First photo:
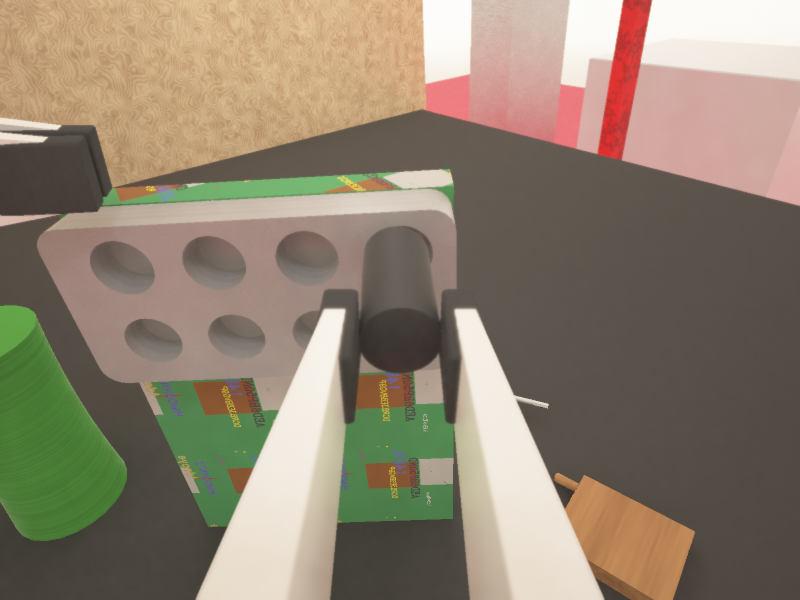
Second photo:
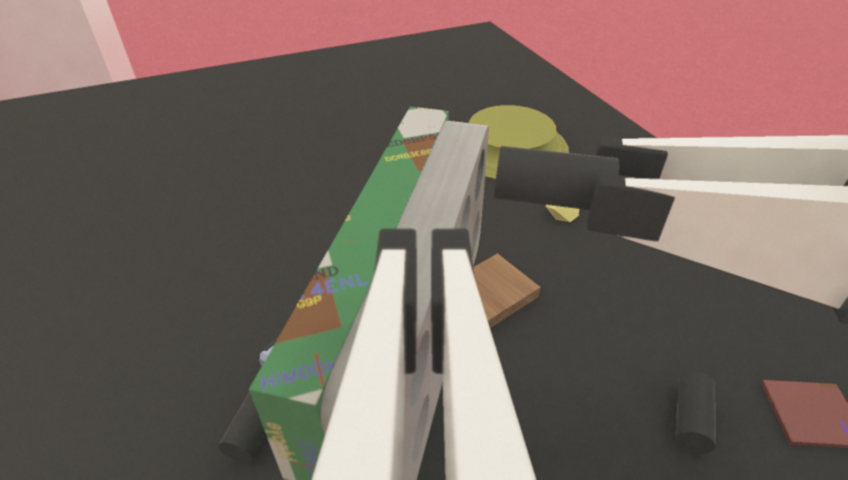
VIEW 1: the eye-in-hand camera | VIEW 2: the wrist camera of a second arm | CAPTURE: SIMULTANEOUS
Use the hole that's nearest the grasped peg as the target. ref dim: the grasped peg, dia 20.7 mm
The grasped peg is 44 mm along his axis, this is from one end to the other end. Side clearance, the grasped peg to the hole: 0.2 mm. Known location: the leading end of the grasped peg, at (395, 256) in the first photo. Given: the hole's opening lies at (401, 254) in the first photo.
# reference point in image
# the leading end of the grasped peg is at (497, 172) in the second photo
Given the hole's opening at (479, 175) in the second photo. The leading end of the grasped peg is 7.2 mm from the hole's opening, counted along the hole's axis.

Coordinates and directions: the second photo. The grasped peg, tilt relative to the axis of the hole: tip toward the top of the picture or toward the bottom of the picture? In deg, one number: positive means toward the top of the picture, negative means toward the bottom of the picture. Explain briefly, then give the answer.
Tip at (497, 172)
30 mm back along its center line: (576, 181)
If it were straight, that would be at (576, 183)
The difference has a component of 1.6 px toward the top of the picture
At about 2.64 px/mm, that's 1.6 / 2.64 = 0.6 mm
Its tail end leans asin(0.6 / 30) = 1° that way, so its tip points toward the bottom of the picture
Answer: -1
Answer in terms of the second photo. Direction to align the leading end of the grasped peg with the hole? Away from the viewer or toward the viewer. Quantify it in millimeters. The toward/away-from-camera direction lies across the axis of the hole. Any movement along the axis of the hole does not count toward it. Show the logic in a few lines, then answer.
The second photo: tip at (497, 172), hole at (479, 175)
The first photo: tip at (395, 256), hole at (401, 254)
Let g be the gap along the axis, d the offset away from the second photo's camera, and s the offset downward in the second photo
s ≈ -2.1 mm
In the second photo it looks 6.8 mm out along the axis: 0.99 g + 0.11 d = 6.8
In the first photo it looks -1.8 mm across the axis (right is positive): 0.85 d - 0.52 s = -1.8
Solving: g = 7.2 mm, d = -3.4 mm
Answer: Away, 3.4 mm
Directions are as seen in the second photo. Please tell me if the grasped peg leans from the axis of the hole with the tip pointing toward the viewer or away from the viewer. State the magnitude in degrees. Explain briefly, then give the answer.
If it were straight, the grasped peg would be seen about 86° from end-on
It's seen about 87° from end-on
Its tail end leans 87 - 86 = 1° away from the viewer, so its tip points toward the viewer
Answer: Toward, 1°
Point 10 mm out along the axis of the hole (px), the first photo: (401, 270)
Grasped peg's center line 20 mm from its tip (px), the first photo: (397, 290)
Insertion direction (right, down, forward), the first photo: [0.00, -0.56, 0.83]
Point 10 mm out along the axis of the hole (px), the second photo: (504, 178)
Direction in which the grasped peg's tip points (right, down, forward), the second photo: [-0.98, -0.14, 0.16]
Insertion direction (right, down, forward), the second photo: [-0.97, -0.16, 0.19]
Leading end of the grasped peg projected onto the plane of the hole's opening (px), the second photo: (479, 169)
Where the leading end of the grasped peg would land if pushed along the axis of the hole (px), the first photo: (396, 245)
